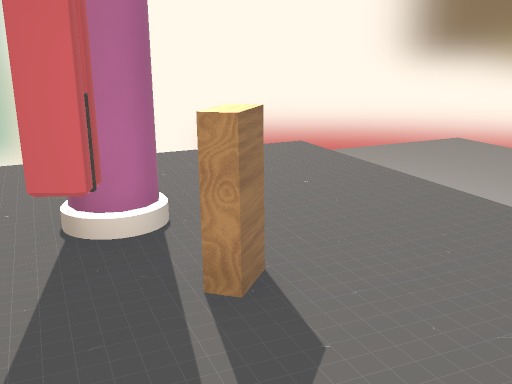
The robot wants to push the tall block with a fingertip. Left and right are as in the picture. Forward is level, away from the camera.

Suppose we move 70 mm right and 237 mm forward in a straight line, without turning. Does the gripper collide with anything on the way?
Yes.
